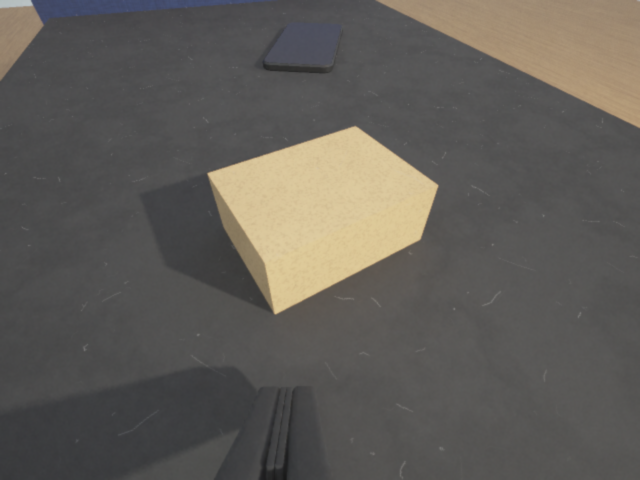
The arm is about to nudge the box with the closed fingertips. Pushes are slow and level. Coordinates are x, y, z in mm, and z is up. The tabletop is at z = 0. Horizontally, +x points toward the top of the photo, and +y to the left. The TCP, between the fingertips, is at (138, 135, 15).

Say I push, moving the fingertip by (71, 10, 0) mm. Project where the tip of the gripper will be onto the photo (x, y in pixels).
(276, 246)

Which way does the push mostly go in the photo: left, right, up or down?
up

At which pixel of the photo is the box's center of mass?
(320, 208)

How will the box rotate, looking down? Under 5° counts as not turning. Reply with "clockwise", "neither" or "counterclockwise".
clockwise
